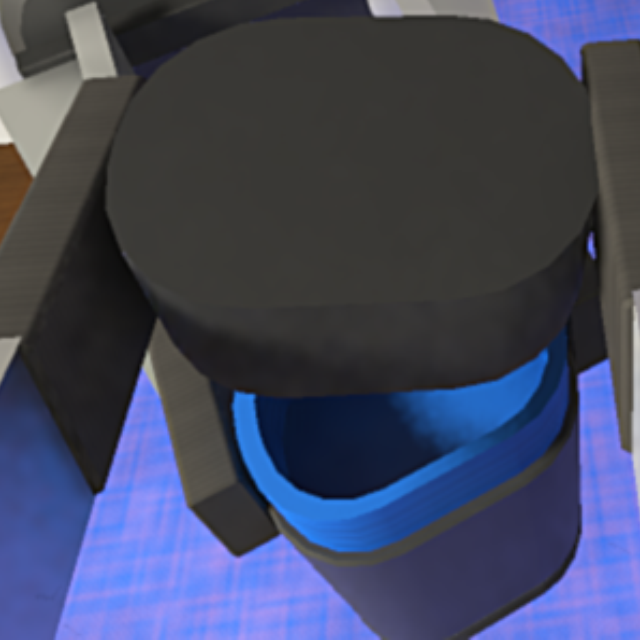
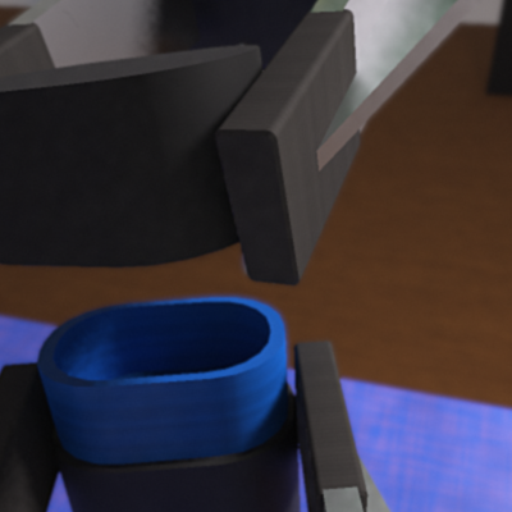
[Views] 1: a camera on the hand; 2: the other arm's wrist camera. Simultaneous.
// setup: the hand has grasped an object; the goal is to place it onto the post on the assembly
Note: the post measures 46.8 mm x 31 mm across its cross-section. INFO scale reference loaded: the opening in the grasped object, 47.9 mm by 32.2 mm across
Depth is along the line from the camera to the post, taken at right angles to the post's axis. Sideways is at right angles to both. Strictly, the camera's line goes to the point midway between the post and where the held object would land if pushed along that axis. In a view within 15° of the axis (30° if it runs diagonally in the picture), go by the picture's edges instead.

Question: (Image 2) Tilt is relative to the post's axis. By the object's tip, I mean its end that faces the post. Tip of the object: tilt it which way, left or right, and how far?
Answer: 4° to the left
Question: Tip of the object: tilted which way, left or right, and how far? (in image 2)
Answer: 4° to the right
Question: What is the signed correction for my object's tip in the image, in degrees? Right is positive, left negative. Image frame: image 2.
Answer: -4°
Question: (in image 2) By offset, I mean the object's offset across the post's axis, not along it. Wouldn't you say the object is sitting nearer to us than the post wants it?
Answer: Yes
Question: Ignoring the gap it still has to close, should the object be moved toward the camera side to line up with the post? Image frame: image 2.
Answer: No
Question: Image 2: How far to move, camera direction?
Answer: 4.3 mm away from the camera.
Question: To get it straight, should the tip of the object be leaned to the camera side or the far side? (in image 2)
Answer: Lean it 3° to the far side.
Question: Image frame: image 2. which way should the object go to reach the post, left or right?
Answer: right
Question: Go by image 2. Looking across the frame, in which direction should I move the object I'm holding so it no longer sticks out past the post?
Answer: To the right.
